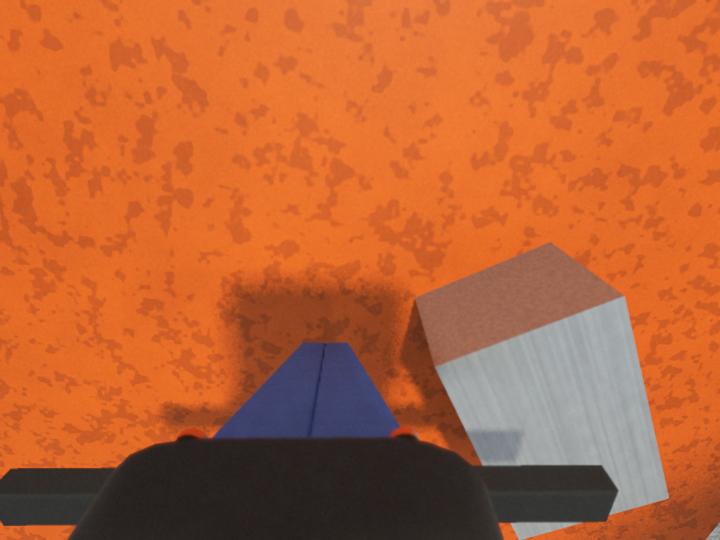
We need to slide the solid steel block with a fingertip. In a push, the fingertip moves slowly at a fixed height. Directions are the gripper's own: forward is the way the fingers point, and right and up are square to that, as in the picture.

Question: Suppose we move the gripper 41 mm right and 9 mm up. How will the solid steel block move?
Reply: It slides, and turns clockwise by about 25° (seen from above).
